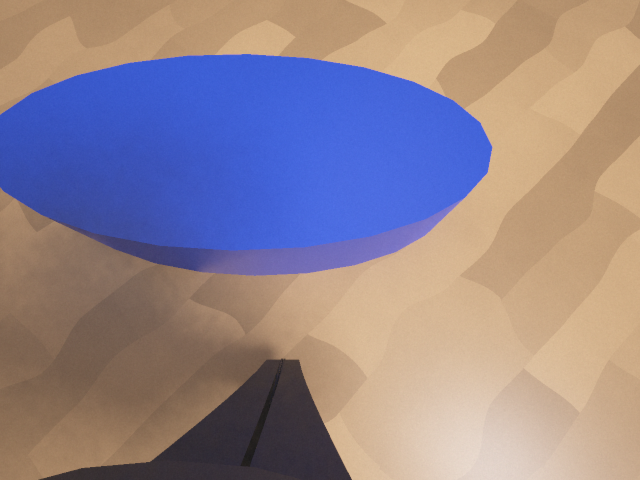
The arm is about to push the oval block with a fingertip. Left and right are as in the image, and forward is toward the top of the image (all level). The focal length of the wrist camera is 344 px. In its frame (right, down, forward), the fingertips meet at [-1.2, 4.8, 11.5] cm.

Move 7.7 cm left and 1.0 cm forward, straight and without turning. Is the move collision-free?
Yes

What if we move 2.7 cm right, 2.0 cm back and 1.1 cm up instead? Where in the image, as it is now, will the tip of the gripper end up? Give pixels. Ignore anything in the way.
[372, 463]
